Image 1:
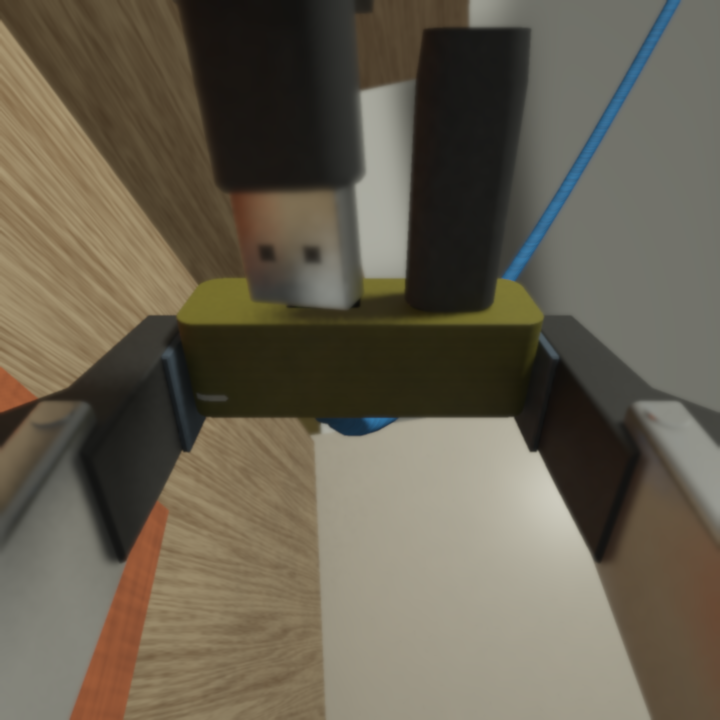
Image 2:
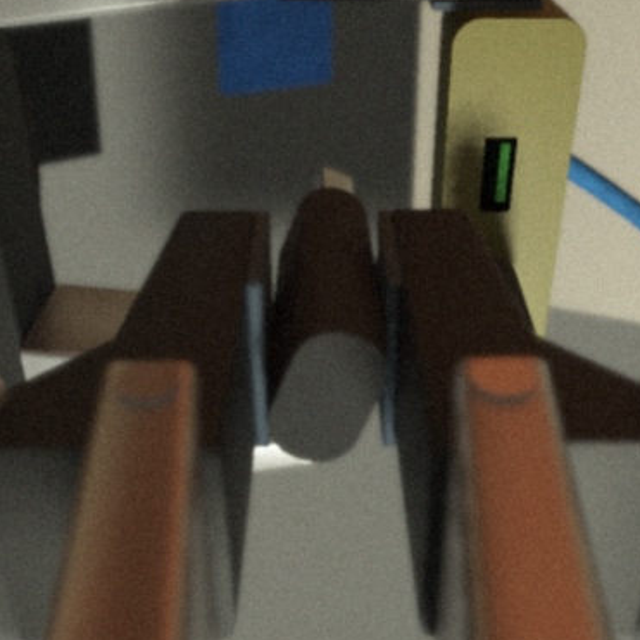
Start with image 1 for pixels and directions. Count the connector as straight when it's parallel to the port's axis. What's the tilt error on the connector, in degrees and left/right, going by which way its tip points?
4° right
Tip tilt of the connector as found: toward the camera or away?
As found, the tip is tilted 3° toward the camera.
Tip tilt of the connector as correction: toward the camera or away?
As correction, the tip should be tilted 3° away from the camera.
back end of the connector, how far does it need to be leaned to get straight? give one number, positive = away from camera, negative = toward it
-3°
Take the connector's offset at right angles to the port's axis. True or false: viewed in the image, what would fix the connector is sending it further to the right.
True
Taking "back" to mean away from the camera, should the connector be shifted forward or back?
back
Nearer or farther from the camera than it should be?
nearer
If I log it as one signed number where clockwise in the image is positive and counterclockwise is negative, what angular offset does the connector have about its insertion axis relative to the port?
22°
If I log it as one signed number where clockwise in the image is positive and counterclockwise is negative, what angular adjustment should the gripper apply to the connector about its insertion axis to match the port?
-22°
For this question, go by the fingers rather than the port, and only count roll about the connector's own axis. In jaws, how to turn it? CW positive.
-22°
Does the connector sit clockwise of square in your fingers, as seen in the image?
Yes
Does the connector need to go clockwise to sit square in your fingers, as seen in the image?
No
